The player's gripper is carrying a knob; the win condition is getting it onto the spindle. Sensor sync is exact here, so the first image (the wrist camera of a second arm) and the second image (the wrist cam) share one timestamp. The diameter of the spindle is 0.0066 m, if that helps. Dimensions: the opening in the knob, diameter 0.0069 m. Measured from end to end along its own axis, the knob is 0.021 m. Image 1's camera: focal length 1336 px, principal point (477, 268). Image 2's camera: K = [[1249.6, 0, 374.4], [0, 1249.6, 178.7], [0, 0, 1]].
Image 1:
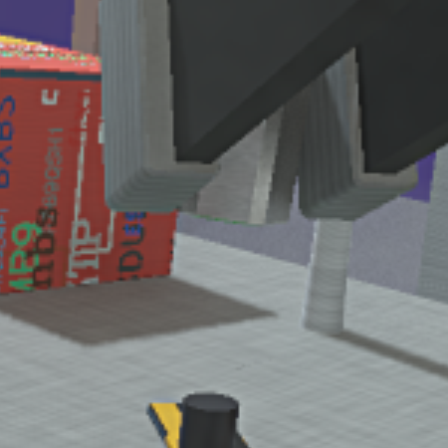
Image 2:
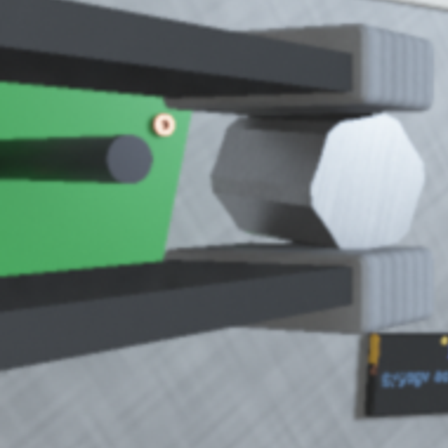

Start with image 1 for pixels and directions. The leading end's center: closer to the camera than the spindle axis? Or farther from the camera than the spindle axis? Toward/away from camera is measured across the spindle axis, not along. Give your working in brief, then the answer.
Image 1: leading end at (223, 212), spindle at (211, 401)
Image 2: leading end at (264, 172), spindle at (130, 159)
Let g be the gap along the axis, d the offset away from image 1's camera, and s the offset to the right in image 1
s ≈ -1.0 mm
In image 1 it looks 22.4 mm out along the axis: 0.95 g + 0.31 d = 22.4
In image 2 it looks 16.0 mm out along the axis: 0.45 g + 0.84 d - 0.31 s = 16.0
Solving: g = 21.2 mm, d = 7.3 mm
So: farther
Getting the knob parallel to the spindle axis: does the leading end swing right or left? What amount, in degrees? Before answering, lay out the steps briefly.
Leading end at (223, 212)
10 mm back along its center line: (236, 129)
If it were straight, that would be at (232, 128)
The difference has a component of 4.3 px right
At about 8.67 px/mm, that's 4.3 / 8.67 = 0.5 mm
Its tail end leans asin(0.5 / 10) = 3° that way, so its leading end points left
So: right, 3°
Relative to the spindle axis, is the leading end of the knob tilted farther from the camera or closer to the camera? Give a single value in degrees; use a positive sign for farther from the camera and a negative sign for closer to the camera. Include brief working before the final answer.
If it were straight, the knob would be seen about 80° from end-on
It's seen about 81° from end-on
Its tail end leans 81 - 80 = 1° farther from the camera, so its leading end points closer to the camera
So: -1
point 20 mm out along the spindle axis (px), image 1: (229, 234)
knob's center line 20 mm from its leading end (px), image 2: (364, 183)
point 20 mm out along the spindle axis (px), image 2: (207, 159)
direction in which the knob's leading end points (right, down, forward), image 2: [-0.61, -0.07, 0.79]
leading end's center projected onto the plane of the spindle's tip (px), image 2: (179, 170)
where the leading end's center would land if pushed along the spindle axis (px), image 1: (204, 382)
